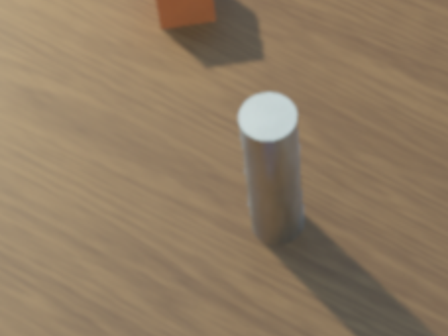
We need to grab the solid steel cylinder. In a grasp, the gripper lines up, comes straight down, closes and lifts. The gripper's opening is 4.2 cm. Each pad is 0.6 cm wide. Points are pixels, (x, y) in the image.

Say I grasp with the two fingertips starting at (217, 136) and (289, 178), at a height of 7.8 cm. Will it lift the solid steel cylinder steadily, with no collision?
No
